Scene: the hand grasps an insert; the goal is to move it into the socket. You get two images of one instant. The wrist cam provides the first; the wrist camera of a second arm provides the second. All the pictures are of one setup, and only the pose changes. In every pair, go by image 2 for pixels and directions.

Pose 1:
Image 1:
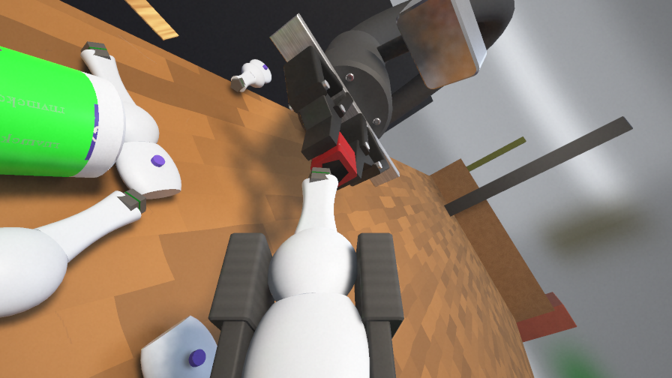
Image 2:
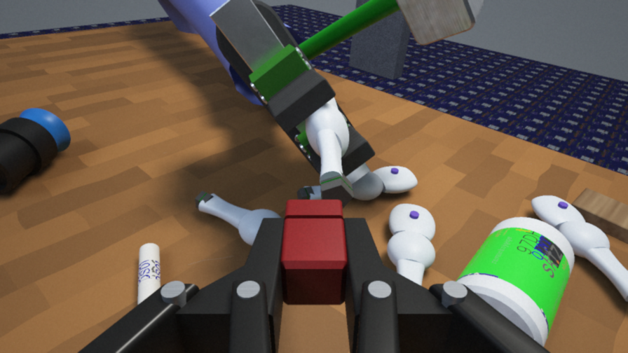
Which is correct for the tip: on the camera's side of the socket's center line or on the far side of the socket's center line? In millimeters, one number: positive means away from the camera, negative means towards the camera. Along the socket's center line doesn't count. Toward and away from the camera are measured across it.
2.1

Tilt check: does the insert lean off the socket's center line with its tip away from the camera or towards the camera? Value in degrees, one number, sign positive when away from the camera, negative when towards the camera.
-1

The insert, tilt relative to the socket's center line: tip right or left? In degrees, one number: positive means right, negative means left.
2

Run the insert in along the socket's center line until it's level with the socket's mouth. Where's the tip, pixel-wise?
(338, 225)

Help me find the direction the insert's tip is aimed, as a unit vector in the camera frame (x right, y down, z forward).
[0.03, 0.56, -0.82]

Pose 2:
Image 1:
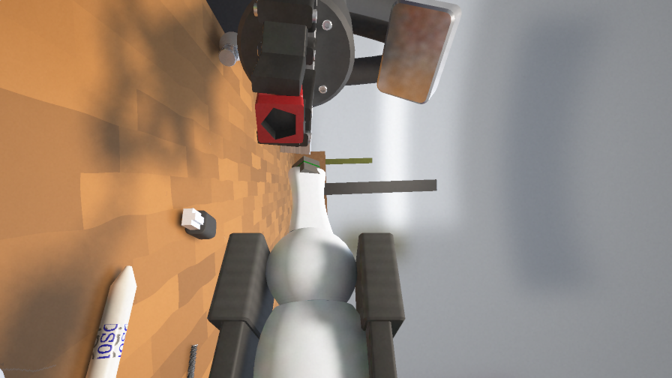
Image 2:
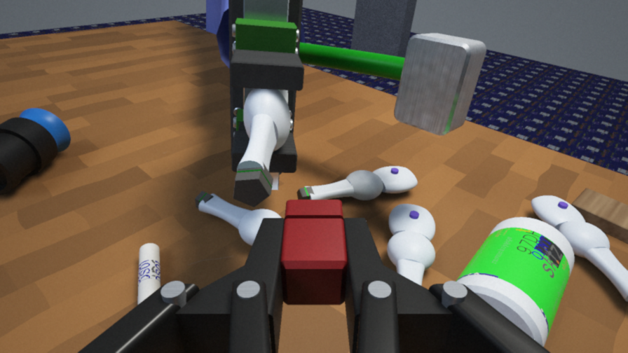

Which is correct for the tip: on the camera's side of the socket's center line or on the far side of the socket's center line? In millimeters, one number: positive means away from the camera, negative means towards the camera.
-7.4

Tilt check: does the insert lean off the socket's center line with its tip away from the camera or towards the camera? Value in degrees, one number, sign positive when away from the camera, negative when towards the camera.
0

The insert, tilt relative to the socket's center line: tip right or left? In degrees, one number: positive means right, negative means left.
0

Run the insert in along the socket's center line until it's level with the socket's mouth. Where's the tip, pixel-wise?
(249, 195)

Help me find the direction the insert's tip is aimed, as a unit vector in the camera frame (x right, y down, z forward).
[0.00, 0.58, -0.82]

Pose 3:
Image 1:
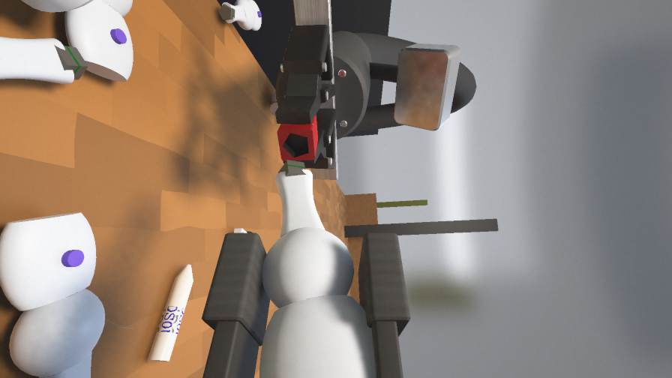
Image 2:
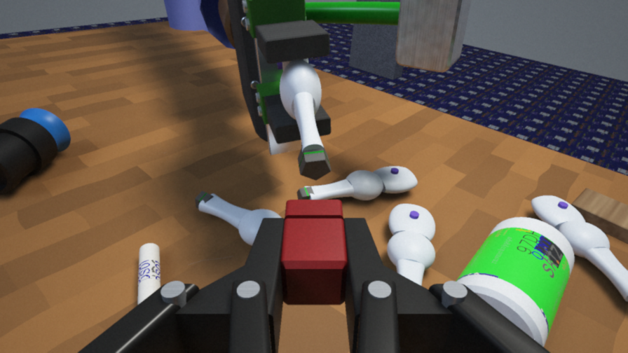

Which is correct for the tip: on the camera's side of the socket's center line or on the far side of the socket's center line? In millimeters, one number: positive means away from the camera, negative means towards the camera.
-1.7

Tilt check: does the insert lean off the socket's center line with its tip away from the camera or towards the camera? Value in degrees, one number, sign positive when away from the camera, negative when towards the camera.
13

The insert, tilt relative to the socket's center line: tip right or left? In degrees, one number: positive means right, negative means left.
8

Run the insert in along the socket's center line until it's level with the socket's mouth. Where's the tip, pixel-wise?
(316, 217)

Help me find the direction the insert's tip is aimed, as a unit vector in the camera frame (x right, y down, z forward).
[0.14, 0.74, -0.66]

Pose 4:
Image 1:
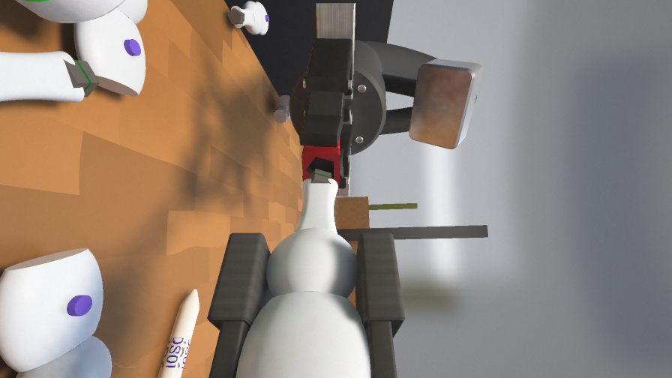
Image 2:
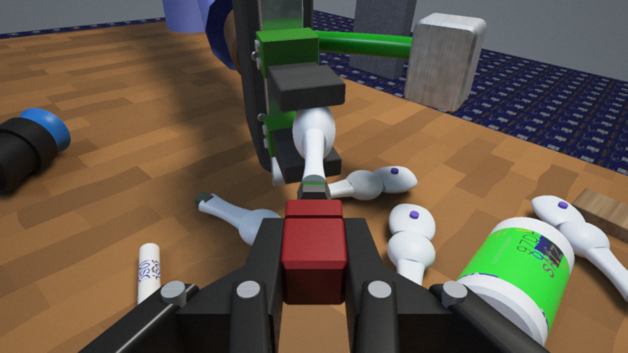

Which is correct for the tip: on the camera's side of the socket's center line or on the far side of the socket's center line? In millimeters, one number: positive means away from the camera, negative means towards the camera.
0.0

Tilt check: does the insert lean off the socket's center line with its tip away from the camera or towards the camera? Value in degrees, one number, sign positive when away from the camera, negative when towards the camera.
0

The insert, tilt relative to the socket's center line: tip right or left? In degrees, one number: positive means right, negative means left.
0

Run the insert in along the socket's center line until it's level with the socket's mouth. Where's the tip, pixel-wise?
(314, 221)

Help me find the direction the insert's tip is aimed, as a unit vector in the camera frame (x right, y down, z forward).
[0.00, 0.58, -0.81]

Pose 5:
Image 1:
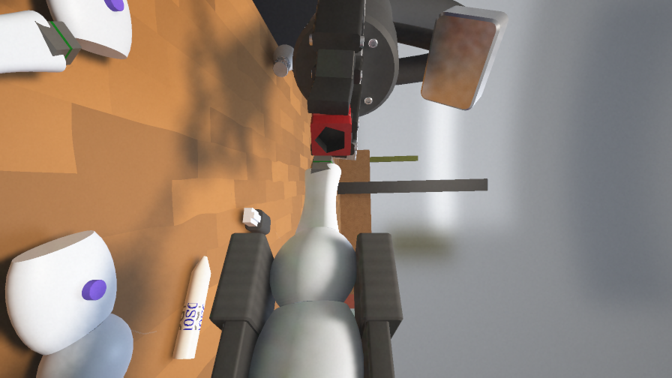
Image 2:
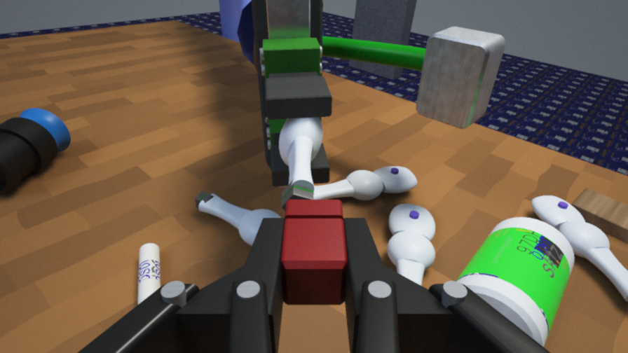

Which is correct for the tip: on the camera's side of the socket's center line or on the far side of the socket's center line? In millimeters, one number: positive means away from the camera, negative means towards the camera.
3.2

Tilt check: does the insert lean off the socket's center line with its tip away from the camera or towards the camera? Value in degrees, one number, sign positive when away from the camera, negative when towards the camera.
-2

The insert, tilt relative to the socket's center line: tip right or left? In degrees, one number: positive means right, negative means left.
1

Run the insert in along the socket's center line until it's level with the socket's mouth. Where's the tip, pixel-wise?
(297, 228)

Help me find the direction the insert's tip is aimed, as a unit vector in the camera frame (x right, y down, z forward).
[0.02, 0.56, -0.83]

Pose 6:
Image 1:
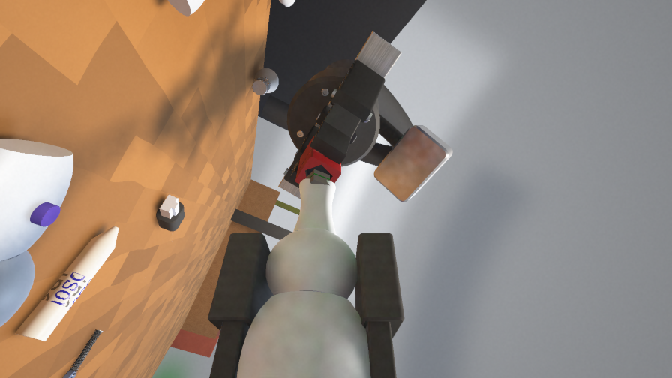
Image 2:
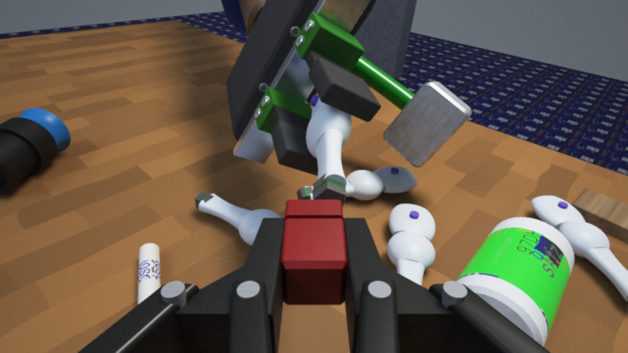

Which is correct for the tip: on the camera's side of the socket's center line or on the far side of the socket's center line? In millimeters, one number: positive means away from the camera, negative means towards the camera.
2.7

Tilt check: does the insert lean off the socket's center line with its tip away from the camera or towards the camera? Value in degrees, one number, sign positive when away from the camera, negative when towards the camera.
1

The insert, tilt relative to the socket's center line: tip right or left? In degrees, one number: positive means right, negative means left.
-1

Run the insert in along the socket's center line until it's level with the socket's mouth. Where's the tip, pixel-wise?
(331, 227)

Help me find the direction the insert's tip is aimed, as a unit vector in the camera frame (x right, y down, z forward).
[-0.02, 0.59, -0.81]
